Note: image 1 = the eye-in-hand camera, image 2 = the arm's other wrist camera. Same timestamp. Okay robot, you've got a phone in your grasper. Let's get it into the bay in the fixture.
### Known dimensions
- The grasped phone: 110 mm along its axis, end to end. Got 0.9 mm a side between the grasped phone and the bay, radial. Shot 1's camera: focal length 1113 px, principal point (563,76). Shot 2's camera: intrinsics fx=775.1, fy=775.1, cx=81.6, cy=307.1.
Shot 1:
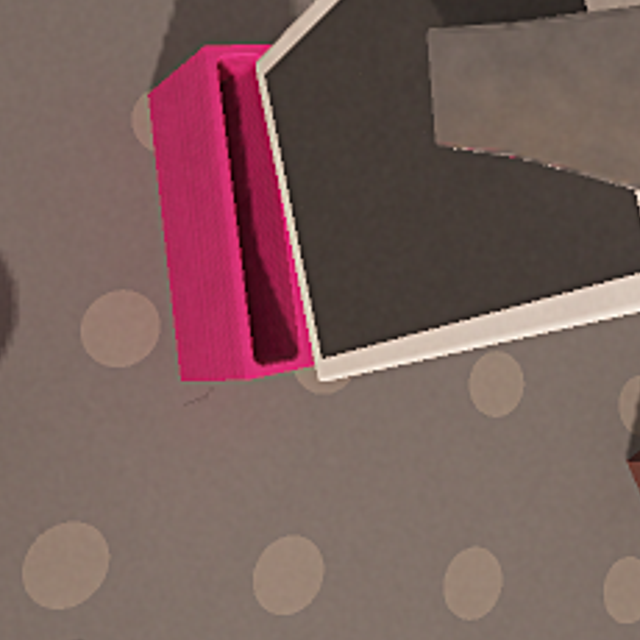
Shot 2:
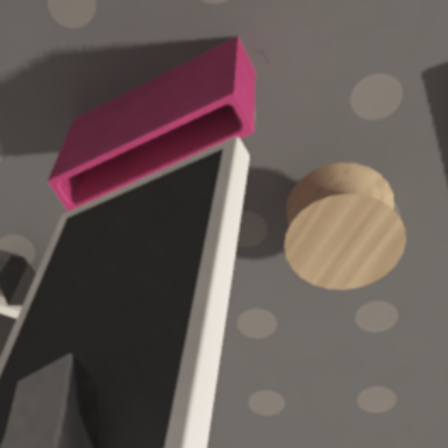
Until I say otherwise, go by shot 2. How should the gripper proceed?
Swing the phone's back end 3 degrees right and 4 degrees closer to the camera, pivoting on its tip. Twist it 2 degrees clockwise, as seen from its back end. Shift the phone 3 mm left and 3 mm farther from the camera. Then guide it straight in.
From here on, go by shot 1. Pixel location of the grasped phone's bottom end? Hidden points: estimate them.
(303,215)
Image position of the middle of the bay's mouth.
(259,205)
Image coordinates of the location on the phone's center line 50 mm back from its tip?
(414,148)
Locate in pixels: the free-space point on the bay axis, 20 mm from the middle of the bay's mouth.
(294,191)
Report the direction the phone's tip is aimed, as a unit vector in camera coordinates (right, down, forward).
[-0.52, 0.30, 0.80]
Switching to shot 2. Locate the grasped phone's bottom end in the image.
(150,185)
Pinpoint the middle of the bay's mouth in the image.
(145,158)
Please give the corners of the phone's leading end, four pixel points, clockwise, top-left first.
(66,214), (236,138), (245,153), (76,227)
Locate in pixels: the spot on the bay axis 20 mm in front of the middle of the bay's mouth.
(137,190)
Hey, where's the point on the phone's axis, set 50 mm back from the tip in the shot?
(115,299)
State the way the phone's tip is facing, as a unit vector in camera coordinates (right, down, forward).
[0.23, -0.66, 0.71]
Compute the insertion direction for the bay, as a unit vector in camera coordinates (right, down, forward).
[0.18, -0.62, 0.76]
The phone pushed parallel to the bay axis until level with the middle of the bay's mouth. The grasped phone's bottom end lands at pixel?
(158,150)
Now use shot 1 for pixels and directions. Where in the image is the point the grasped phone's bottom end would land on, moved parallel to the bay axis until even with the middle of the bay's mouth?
(264,228)
